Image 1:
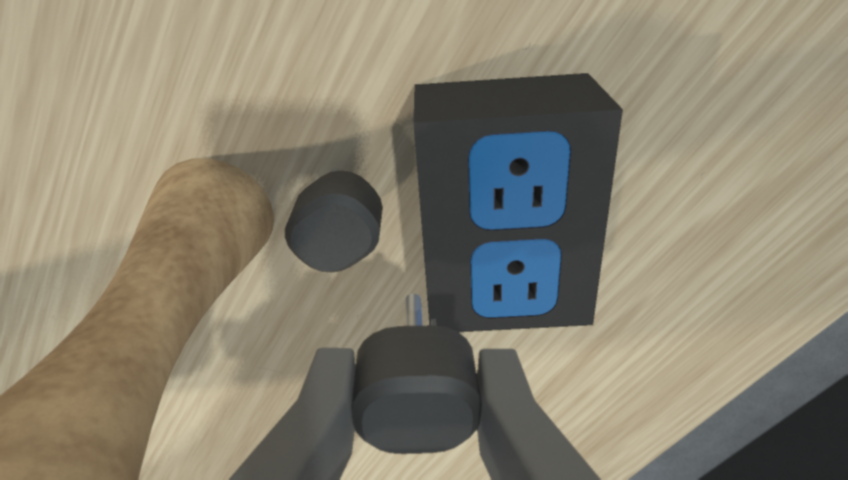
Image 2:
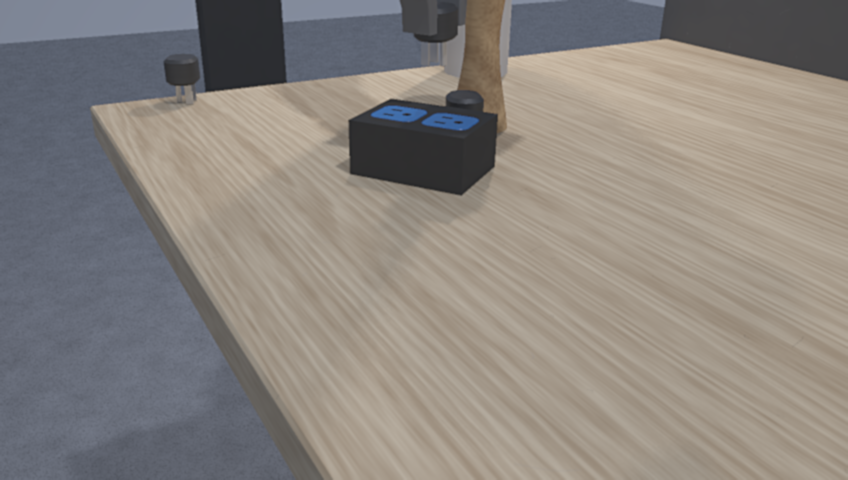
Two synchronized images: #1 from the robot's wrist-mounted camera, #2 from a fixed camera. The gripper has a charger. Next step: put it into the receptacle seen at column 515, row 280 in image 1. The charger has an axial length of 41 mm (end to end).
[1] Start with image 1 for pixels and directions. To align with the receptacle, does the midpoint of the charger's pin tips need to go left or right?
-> right

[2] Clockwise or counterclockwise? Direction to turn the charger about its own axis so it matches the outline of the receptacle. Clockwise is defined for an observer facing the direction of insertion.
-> counterclockwise

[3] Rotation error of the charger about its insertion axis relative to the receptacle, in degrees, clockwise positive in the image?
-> +4

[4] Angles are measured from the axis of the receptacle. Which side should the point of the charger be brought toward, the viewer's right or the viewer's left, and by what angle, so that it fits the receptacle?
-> The viewer's right, 2°

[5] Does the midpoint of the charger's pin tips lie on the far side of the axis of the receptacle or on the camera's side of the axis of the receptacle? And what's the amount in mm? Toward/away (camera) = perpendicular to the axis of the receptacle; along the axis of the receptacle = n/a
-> camera's side, 13.7 mm

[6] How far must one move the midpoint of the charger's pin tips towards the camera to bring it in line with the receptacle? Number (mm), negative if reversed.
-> -13.7
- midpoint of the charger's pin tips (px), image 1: [412, 313]
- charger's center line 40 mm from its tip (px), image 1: [417, 420]
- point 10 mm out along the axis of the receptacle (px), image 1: [519, 298]
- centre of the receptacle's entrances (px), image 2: [399, 113]
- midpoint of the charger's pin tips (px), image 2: [435, 64]
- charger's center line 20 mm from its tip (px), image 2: [435, 36]
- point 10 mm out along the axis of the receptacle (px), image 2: [399, 99]
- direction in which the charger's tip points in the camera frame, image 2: [0.01, 0.89, 0.46]
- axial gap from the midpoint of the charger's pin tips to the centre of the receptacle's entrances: 28.2 mm
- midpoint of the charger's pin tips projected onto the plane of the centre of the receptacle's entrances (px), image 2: [435, 103]
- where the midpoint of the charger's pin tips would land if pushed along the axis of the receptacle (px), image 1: [413, 261]

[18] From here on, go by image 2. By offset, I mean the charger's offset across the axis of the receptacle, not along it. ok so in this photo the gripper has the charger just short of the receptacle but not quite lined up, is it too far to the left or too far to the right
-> too far to the right
